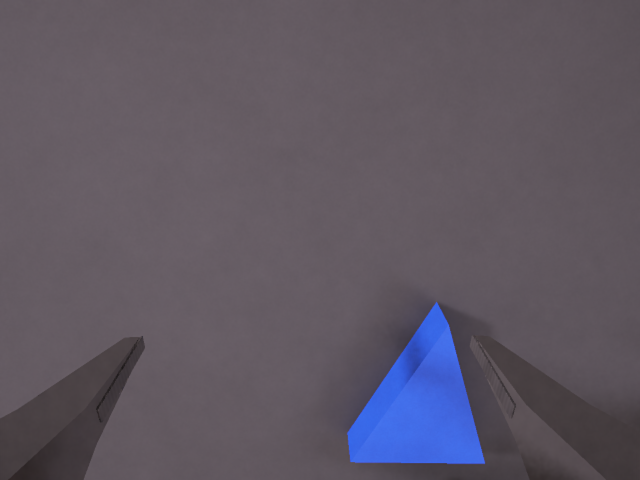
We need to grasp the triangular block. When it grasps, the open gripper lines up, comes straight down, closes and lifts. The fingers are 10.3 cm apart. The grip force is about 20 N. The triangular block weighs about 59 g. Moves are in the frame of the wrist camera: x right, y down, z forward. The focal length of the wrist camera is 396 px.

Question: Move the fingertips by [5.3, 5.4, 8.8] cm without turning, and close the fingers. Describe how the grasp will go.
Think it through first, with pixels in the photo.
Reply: Open fingertips: [317, 401] and [507, 399]
Their height above the table: 0.9 cm
Way in: clear.
The fingers overlap it by 1.0 cm from their tips.
Width at the pads: 4.7 cm
Once gripped, the pads press on it about 20° from head-on.
Weight: about 59 g
Center of mass: [422, 408], 0.5 cm horizontally from the middle of where it's gripped
The pads can hold that.
Answer: It's held firmly, and lifts cleanly.

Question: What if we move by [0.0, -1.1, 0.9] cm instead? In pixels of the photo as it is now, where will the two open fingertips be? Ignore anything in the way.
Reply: [156, 303] and [460, 302]

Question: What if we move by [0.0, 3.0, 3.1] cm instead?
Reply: [179, 399] and [440, 397]

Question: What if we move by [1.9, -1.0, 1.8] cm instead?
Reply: [218, 299] and [502, 299]

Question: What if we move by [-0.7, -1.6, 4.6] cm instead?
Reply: [176, 277] and [414, 277]

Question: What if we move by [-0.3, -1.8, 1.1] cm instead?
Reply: [149, 280] and [448, 280]

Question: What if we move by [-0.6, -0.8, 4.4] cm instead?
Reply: [176, 296] and [417, 296]
